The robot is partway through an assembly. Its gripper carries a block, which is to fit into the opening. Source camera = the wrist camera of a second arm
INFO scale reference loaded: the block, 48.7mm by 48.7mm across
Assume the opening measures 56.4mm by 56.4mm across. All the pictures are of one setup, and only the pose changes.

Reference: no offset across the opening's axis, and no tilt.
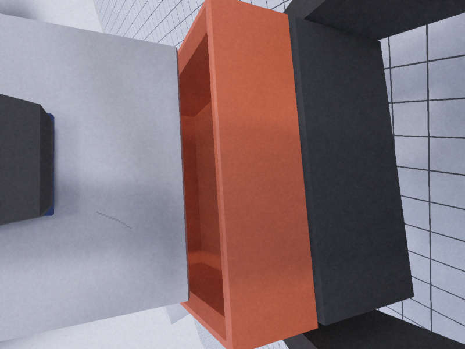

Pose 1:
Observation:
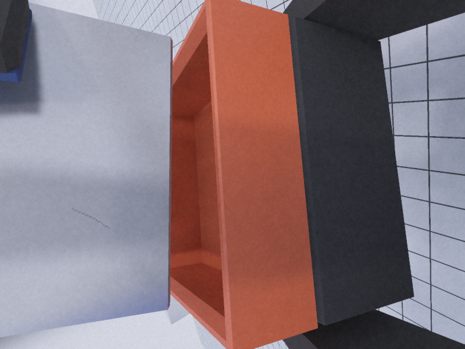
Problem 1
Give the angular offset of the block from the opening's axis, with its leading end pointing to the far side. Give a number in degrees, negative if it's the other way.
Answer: -1
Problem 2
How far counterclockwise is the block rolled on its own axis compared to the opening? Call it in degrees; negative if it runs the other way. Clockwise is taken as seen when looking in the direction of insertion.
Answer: -1
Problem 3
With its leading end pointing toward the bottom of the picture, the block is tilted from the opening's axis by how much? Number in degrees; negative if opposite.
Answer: 3
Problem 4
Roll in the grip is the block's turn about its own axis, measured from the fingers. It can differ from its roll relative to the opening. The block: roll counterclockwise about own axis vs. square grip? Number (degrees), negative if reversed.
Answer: -29
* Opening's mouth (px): (172, 181)
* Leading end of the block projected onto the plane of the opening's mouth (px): (174, 178)
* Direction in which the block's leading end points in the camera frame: [0.90, 0.04, 0.43]

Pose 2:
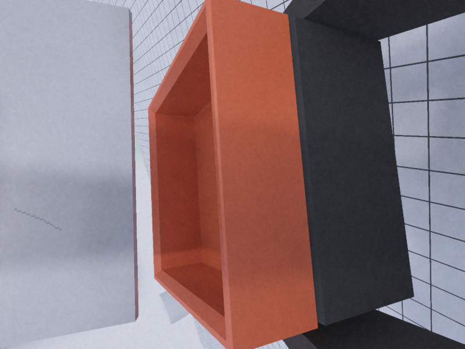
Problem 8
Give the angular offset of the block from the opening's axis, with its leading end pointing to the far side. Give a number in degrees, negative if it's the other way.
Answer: -5
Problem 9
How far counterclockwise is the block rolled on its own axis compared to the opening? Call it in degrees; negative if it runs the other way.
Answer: 0
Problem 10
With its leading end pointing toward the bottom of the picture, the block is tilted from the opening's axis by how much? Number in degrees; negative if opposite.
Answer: 0
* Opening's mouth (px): (172, 181)
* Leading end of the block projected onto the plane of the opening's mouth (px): (179, 174)
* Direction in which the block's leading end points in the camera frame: [0.93, -0.01, 0.37]

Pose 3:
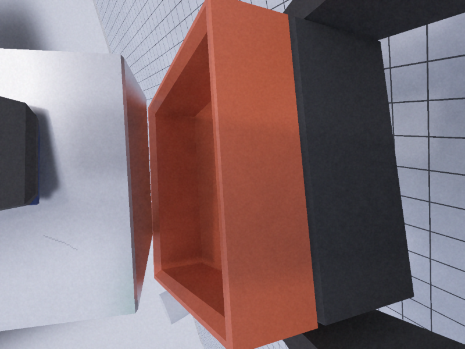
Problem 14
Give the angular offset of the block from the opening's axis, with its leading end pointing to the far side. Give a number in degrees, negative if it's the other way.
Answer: -14
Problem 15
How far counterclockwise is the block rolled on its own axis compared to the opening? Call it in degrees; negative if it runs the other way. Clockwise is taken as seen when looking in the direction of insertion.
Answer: -13
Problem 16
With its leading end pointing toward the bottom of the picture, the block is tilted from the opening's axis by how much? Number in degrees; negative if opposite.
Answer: -1
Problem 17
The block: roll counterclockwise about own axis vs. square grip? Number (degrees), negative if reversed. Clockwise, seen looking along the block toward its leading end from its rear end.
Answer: -13
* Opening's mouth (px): (172, 181)
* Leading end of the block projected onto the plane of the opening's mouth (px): (170, 175)
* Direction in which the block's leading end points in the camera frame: [0.98, -0.04, 0.21]

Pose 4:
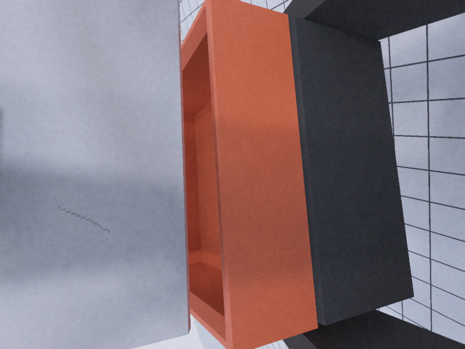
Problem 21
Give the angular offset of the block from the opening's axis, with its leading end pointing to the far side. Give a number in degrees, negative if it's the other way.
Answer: 1
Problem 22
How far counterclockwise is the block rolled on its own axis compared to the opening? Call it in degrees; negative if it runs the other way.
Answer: 0
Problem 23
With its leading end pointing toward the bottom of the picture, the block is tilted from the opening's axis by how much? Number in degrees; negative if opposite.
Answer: 1
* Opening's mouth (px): (172, 181)
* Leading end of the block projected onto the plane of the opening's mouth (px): (188, 173)
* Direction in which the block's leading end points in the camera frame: [0.89, 0.01, 0.45]

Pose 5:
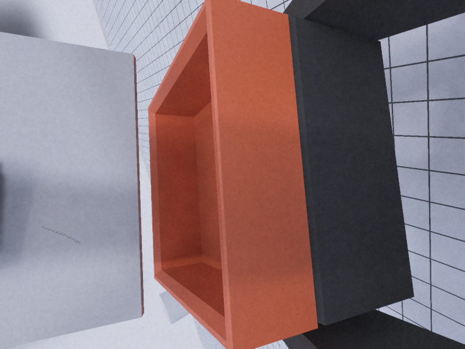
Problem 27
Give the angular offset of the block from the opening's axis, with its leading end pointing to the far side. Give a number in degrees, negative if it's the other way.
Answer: 0
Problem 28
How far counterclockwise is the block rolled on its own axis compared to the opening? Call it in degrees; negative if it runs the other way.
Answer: 0
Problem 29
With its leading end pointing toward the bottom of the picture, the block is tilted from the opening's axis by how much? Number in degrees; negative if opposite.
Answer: 0
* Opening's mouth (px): (172, 181)
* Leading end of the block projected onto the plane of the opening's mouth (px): (170, 188)
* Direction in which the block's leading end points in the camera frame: [0.90, -0.01, 0.44]

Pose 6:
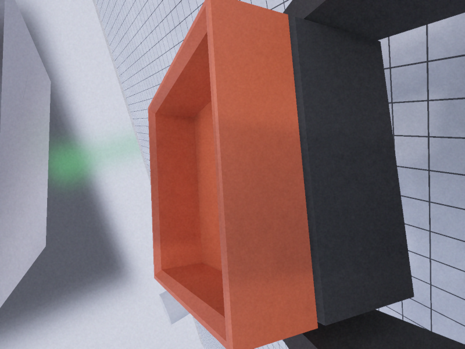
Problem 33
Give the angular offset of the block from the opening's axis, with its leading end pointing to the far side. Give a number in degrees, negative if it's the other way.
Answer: -1
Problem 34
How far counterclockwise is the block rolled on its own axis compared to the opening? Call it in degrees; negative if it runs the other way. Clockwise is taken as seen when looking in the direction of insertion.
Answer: -6
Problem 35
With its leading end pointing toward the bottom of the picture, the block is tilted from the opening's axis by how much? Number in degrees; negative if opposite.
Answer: 2
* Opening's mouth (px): (172, 181)
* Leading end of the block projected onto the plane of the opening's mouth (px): (174, 158)
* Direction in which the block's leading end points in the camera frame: [0.90, 0.02, 0.43]

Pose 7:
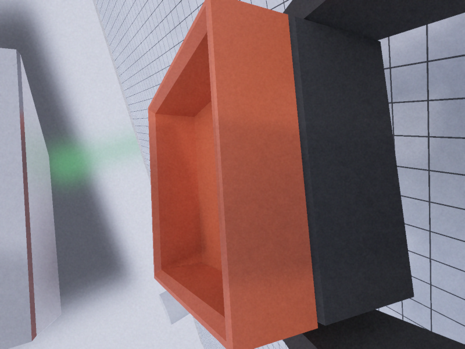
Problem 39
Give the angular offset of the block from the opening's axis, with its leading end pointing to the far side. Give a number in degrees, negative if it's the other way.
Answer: 2
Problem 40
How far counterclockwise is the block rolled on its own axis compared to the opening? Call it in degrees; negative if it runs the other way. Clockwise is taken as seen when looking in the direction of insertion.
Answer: 12
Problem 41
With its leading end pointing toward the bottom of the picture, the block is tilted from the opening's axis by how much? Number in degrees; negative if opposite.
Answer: -5
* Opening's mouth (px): (172, 181)
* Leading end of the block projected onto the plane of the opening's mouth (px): (171, 203)
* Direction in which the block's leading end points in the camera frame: [0.87, -0.09, 0.48]
